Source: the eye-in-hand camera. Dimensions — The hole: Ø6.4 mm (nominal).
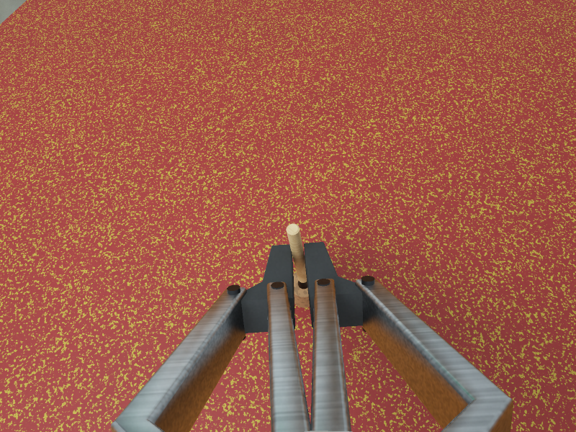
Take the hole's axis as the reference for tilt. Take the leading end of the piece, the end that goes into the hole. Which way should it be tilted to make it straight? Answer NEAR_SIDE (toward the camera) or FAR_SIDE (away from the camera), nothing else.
FAR_SIDE
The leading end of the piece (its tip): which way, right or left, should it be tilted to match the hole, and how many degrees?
Left, 4°
